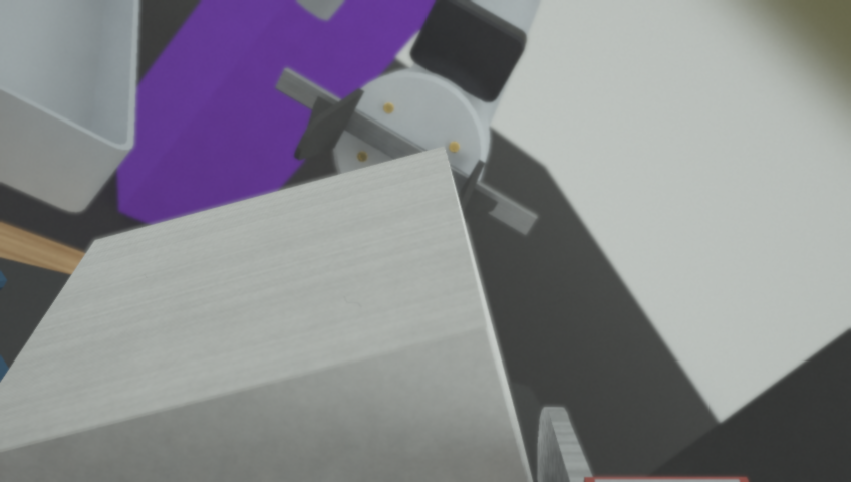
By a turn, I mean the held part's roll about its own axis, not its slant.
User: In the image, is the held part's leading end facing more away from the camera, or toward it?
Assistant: away
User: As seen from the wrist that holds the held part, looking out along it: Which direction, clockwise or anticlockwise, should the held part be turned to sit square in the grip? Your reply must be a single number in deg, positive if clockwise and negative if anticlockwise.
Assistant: 15
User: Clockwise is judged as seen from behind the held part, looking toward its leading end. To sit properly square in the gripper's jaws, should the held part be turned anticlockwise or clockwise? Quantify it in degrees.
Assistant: clockwise, 15°
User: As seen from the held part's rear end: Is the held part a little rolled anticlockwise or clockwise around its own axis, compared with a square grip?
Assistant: anticlockwise
